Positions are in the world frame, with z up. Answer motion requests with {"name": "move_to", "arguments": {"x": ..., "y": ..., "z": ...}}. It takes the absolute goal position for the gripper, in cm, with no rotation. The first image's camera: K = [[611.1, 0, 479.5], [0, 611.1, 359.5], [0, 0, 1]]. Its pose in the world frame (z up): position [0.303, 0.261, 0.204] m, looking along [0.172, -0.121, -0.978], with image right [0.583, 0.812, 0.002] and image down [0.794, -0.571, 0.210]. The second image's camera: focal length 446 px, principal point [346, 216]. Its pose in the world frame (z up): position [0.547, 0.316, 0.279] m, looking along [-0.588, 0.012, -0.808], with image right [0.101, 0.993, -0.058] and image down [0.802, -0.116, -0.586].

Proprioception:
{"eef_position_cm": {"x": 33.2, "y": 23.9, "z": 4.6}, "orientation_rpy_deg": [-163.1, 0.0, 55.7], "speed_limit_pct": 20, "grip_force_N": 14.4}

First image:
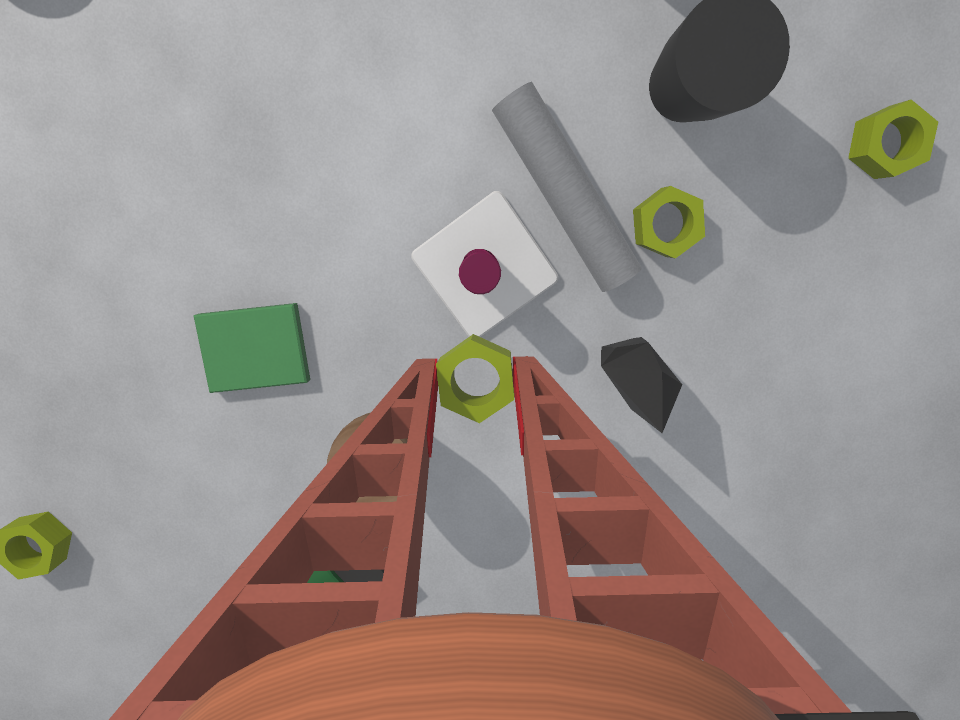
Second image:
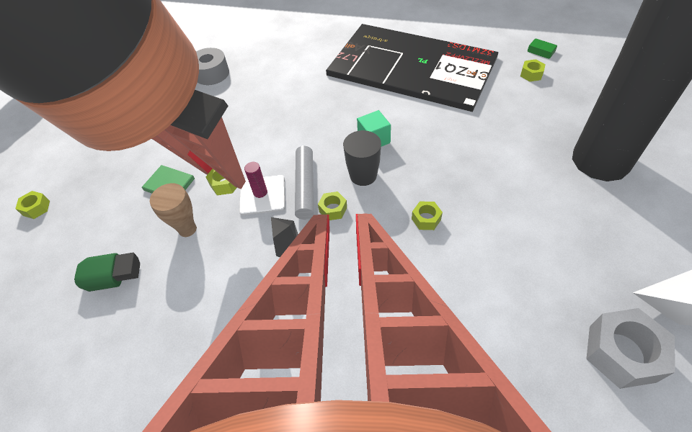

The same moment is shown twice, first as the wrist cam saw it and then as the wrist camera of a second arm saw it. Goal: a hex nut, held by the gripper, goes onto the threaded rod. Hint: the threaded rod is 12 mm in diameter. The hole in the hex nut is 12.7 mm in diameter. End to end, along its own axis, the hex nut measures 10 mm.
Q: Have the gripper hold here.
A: {"name": "move_to", "arguments": {"x": 33.2, "y": 23.9, "z": 4.6}}
